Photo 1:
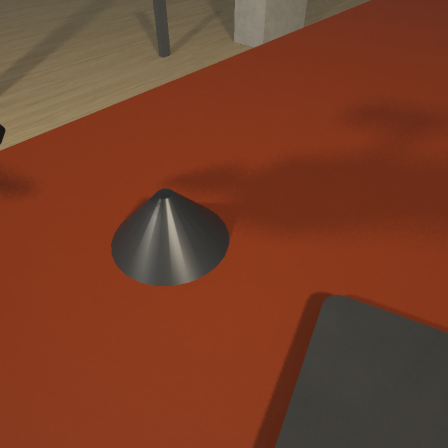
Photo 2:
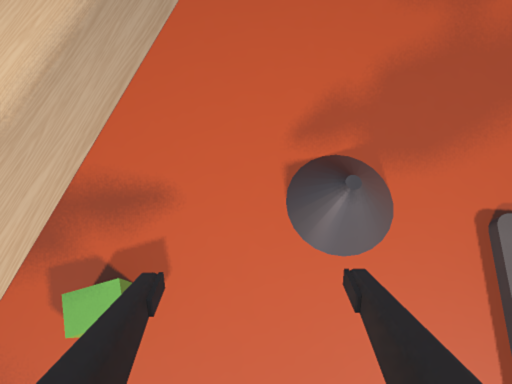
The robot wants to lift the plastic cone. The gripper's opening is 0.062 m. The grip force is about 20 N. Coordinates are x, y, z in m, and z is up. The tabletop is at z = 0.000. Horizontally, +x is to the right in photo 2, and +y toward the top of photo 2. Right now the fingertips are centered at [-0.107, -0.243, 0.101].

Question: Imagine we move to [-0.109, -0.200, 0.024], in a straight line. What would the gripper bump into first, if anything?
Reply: Nothing
